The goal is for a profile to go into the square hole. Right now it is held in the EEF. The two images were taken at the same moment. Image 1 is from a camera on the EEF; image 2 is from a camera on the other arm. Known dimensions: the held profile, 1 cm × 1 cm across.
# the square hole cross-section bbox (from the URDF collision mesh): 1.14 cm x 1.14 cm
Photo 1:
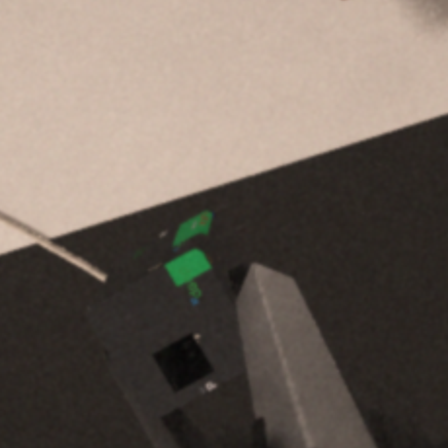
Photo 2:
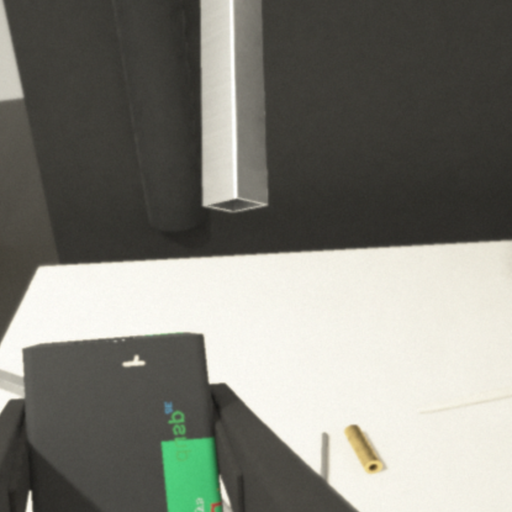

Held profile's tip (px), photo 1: (265, 292)
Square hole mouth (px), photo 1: (183, 362)
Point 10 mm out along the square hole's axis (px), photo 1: (179, 378)
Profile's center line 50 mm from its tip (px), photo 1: (284, 353)
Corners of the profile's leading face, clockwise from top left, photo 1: (252, 262), (295, 279), (277, 321), (234, 304)
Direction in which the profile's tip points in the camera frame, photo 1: [-0.09, -0.04, 1.00]
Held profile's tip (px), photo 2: (235, 205)
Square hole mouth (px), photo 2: (103, 340)
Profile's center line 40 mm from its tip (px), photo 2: (231, 32)
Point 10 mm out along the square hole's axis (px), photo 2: (99, 287)
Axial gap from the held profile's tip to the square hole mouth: 25.8 mm
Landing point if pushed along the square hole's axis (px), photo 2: (250, 327)
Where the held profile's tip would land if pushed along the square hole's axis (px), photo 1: (265, 260)
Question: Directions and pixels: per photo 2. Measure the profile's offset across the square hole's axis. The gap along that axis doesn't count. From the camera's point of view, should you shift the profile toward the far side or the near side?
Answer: The near side
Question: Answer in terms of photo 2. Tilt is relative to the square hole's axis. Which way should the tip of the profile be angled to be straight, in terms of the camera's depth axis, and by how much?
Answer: Away from the camera, 3°
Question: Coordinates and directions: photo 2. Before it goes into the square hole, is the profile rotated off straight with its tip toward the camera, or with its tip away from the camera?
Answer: It's rotated with its tip toward the camera.
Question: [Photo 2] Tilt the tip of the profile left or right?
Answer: Right
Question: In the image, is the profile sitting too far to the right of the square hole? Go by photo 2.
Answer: Yes
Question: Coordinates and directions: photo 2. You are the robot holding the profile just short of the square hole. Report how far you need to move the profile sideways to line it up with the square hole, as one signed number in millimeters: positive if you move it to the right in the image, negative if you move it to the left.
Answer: -28.7 mm
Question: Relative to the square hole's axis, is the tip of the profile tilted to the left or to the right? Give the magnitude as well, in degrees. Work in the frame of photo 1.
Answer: Left, 3°
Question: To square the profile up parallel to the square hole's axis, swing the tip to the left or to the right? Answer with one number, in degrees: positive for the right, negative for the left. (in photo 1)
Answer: 3
